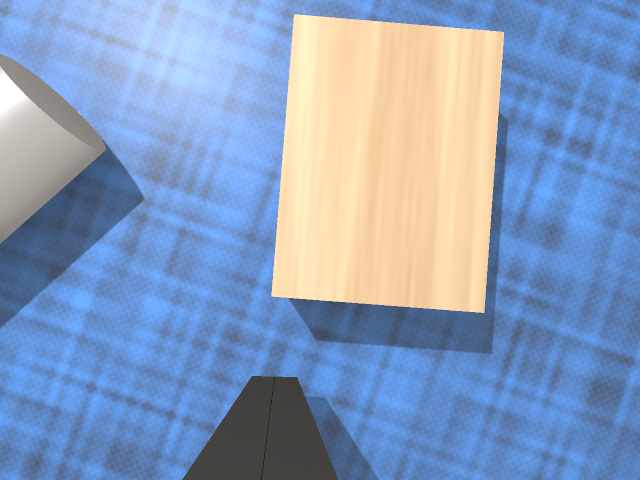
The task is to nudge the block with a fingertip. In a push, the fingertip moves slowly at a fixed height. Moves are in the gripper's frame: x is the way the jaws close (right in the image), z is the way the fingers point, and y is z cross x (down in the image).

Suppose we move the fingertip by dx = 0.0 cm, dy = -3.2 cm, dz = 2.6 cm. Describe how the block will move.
It slides, and turns clockwise by about 15° (seen from above).

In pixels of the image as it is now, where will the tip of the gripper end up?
(280, 243)

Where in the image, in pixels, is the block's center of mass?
(380, 172)

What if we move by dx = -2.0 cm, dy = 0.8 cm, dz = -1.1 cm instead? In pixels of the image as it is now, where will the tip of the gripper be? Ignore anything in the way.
(199, 438)

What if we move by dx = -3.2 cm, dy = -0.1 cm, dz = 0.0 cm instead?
(163, 385)
